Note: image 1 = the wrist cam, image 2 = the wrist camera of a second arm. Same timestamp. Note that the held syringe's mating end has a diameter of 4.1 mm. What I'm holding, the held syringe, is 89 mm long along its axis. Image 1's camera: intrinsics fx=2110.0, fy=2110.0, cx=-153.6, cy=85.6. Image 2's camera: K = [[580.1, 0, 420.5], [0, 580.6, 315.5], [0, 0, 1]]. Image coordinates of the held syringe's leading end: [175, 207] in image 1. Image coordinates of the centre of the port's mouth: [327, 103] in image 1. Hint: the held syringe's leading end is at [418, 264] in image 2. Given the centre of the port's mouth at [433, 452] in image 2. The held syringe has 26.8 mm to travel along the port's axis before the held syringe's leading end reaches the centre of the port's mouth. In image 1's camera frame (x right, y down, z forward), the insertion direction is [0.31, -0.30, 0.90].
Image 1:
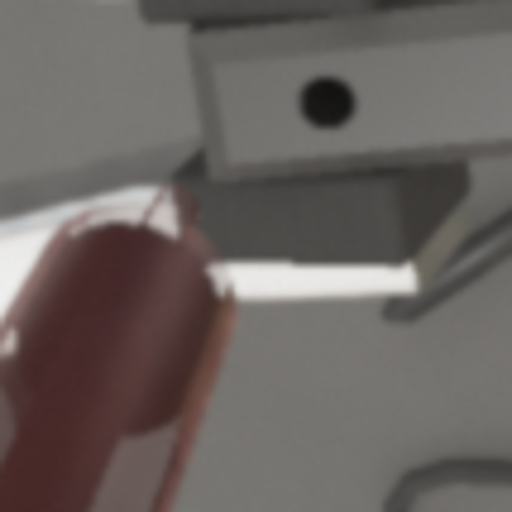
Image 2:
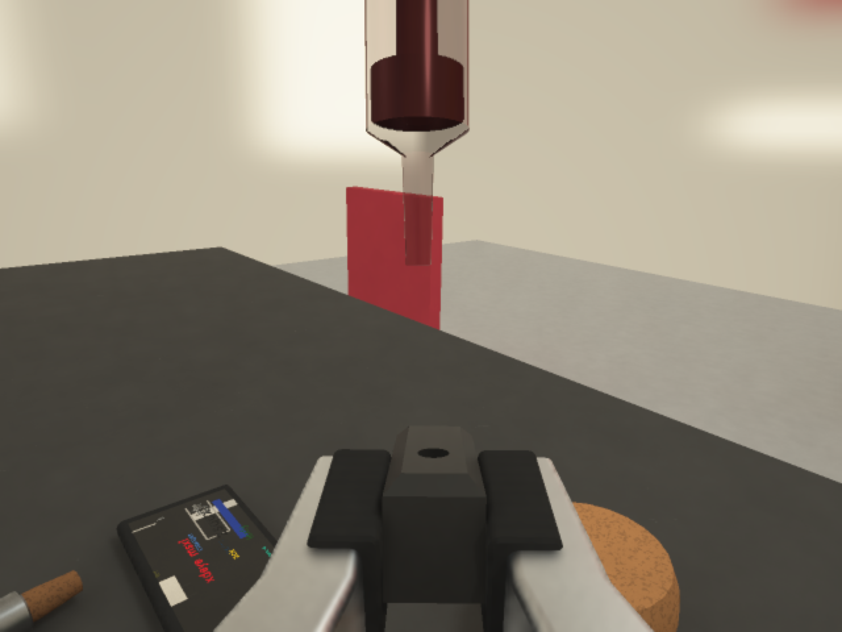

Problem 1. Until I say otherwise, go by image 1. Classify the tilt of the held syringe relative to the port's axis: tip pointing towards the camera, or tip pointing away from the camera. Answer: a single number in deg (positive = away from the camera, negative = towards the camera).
1

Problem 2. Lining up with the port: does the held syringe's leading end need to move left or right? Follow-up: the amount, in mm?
7.4 mm right

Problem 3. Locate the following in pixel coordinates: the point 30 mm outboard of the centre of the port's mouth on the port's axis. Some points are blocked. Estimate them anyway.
[280, 241]

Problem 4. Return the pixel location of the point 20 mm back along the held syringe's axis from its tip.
[122, 320]

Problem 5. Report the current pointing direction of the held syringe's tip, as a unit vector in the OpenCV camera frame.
[0.30, -0.30, 0.91]

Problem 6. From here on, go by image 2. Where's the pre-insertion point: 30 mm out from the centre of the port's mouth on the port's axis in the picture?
[433, 243]

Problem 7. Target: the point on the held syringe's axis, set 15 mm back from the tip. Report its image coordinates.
[417, 145]

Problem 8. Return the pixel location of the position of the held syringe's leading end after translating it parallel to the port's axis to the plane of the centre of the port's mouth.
[418, 469]

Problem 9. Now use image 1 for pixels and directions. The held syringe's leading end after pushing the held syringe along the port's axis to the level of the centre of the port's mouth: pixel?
[231, 90]

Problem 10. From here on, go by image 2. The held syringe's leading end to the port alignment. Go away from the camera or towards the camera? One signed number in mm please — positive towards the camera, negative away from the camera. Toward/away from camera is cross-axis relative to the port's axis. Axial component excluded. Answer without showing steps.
-7.4

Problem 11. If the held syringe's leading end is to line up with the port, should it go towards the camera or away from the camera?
Away
